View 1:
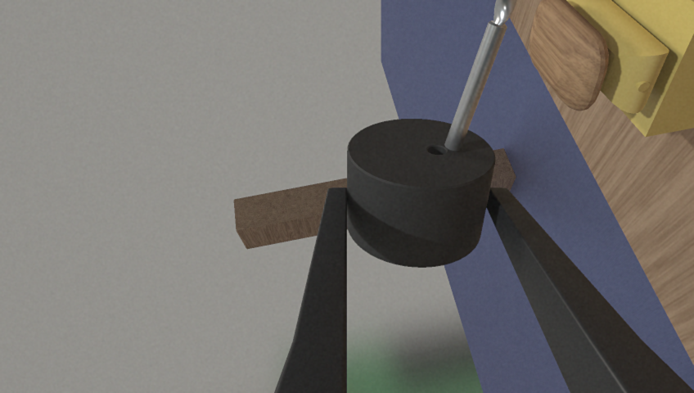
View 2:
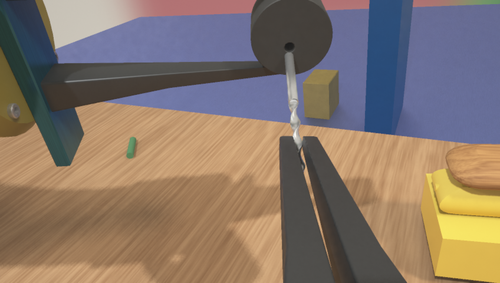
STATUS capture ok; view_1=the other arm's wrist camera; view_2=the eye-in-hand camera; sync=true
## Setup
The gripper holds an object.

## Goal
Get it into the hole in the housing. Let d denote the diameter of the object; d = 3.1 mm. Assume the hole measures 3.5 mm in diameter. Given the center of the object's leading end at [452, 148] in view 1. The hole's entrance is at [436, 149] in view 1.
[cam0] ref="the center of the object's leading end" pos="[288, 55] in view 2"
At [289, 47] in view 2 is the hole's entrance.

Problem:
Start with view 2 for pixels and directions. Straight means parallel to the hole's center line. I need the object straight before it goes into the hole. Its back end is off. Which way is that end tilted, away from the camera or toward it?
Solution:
Away from the camera.
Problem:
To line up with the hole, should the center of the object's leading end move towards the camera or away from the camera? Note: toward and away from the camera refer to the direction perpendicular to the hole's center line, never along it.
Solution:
Towards
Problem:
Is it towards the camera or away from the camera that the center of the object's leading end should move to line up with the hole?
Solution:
Towards
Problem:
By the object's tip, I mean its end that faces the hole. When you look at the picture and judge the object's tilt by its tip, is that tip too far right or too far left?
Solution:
The tip is too far right.
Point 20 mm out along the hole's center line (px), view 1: [449, 41]
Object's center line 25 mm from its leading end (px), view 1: [502, 10]
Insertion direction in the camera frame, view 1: [0.00, 0.83, 0.55]
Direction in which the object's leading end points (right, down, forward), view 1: [-0.20, 0.81, 0.55]
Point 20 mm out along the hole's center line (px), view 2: [295, 76]
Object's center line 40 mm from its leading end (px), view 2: [297, 146]
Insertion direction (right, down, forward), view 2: [0.00, -0.63, 0.77]
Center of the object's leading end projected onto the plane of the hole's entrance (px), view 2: [288, 55]
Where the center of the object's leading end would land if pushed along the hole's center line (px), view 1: [451, 150]
